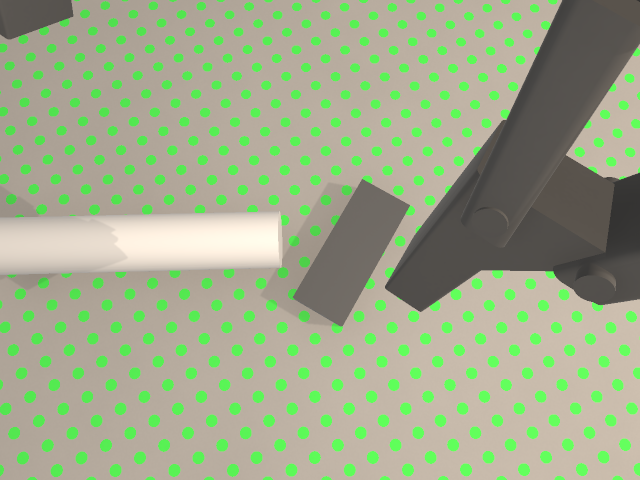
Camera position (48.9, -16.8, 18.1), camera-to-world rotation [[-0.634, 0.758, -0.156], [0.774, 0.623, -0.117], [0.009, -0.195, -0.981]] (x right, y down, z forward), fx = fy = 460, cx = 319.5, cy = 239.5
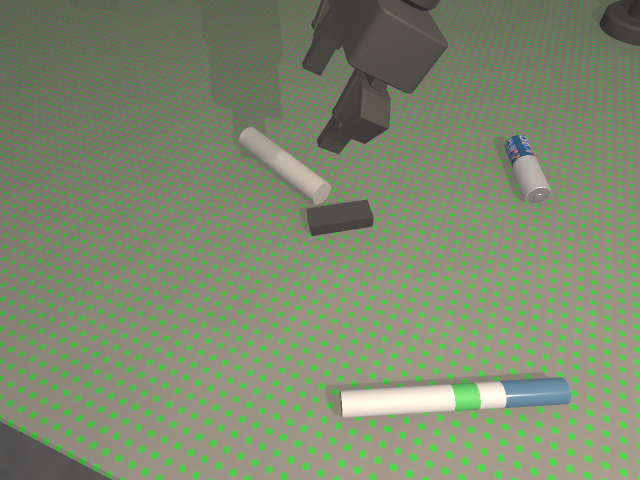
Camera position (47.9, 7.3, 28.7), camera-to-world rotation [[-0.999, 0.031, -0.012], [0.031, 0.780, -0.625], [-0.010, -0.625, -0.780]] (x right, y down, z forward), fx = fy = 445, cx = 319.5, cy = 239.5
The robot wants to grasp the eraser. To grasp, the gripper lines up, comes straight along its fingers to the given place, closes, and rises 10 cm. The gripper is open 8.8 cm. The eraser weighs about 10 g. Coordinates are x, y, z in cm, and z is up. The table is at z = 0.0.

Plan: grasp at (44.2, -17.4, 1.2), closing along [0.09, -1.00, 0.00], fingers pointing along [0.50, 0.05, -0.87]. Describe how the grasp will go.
It's held firmly, and lifts cleanly.

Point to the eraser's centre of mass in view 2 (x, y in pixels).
(339, 217)
